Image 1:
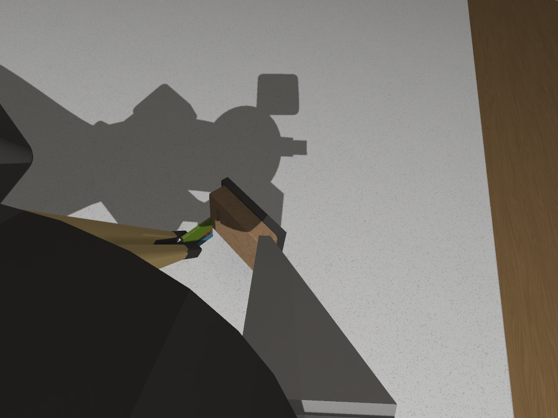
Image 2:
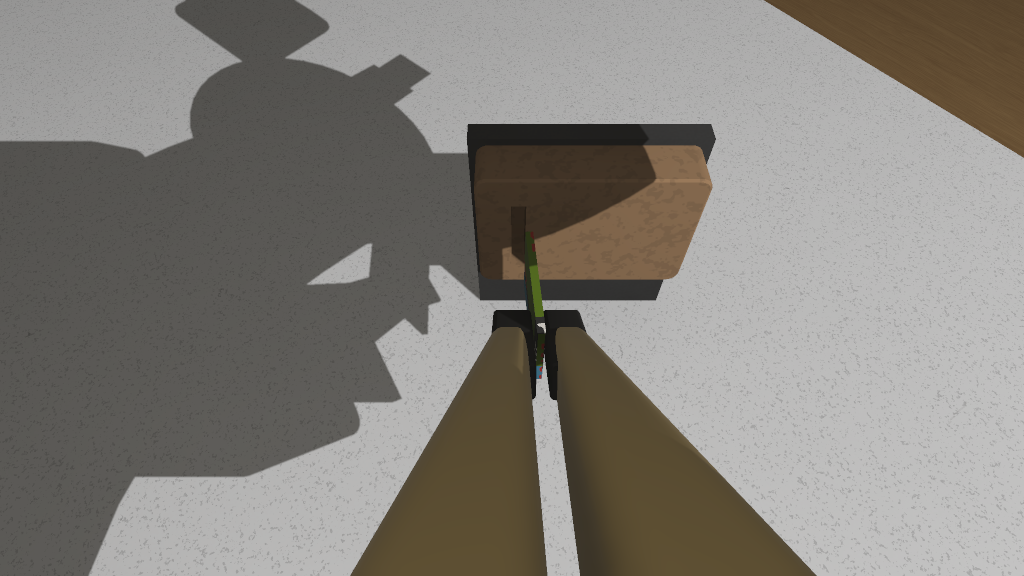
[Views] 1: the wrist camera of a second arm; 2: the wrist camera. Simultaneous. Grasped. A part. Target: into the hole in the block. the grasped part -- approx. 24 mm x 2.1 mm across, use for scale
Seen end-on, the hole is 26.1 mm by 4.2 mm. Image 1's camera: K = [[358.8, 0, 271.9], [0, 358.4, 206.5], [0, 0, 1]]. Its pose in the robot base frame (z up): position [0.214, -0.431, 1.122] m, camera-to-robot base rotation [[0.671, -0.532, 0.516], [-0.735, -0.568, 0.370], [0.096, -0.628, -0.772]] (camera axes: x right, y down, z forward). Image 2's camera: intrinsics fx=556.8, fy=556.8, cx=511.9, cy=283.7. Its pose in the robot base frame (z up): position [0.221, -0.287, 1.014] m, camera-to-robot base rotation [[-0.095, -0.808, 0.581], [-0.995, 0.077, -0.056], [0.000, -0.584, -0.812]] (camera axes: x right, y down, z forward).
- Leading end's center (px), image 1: (211, 226)
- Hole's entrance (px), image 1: (218, 219)
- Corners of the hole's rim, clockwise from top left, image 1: (216, 207), (219, 211), (220, 230), (217, 227)
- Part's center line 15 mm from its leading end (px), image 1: (196, 237)
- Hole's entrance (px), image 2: (518, 237)
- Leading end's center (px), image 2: (528, 259)
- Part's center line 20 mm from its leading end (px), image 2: (535, 317)
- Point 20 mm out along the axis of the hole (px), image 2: (518, 292)
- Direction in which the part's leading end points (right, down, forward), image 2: [-0.07, -0.81, 0.59]
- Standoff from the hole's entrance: 8.6 mm
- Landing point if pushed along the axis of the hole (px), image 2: (527, 236)
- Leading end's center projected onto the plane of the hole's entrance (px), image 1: (220, 221)
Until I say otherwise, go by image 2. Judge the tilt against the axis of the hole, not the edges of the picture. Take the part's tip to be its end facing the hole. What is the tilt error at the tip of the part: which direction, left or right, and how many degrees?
Left, 4°
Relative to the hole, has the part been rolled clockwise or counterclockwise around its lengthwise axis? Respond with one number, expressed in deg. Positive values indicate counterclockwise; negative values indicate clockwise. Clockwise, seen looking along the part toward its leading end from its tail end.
0
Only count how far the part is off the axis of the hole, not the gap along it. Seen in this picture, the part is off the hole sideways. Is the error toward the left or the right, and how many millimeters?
Toward the right, 2.8 mm
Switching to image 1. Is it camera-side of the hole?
Yes.
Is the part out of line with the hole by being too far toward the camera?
Yes
